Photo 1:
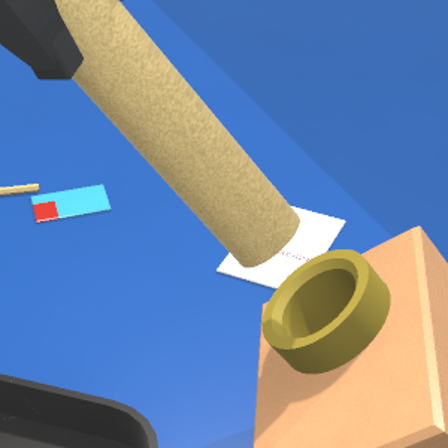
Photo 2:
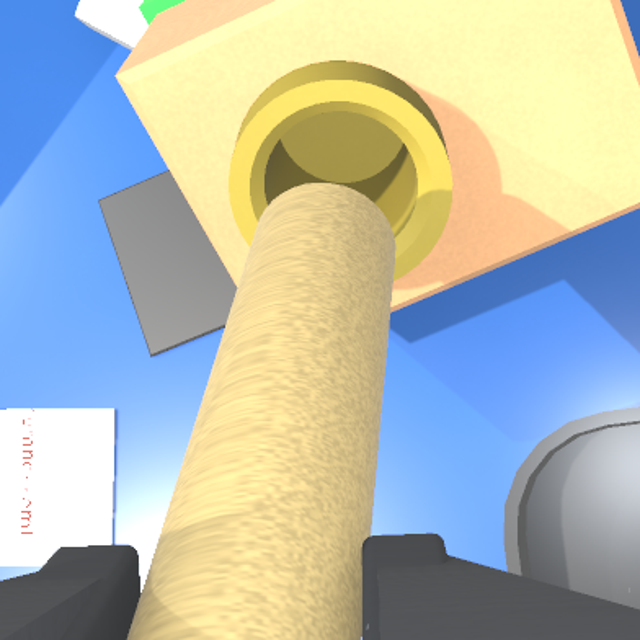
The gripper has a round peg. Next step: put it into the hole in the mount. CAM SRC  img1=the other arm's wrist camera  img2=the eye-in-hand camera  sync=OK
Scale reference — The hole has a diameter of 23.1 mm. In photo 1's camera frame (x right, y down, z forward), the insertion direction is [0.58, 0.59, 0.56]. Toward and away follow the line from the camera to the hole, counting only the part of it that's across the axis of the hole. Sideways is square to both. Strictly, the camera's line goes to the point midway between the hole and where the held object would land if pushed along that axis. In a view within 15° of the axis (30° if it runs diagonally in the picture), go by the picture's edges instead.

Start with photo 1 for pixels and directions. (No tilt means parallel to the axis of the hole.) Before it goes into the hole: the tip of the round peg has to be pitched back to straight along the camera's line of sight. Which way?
Away from the lens
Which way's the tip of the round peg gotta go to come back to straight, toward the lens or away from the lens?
Away
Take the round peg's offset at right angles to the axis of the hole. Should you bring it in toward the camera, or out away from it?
In toward the camera
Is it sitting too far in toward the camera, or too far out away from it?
Too far out away from it
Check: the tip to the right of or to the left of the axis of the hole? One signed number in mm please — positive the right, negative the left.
1.3
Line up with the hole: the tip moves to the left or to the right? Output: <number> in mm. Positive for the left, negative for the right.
1.3
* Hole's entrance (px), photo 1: [313, 297]
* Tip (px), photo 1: [269, 240]
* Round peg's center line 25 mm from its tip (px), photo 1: [205, 166]
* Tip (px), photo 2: [325, 247]
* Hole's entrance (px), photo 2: [341, 191]
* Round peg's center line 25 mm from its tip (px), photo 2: [305, 347]
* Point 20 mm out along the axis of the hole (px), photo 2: [340, 242]
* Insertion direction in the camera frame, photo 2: [-0.08, -0.50, 0.86]
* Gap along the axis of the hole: 20.5 mm
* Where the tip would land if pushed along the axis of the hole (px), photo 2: [327, 195]
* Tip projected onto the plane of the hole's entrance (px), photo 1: [314, 291]
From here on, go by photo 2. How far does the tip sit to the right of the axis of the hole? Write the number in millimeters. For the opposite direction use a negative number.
-2.1
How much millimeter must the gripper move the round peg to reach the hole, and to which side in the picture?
2.1 mm to the right
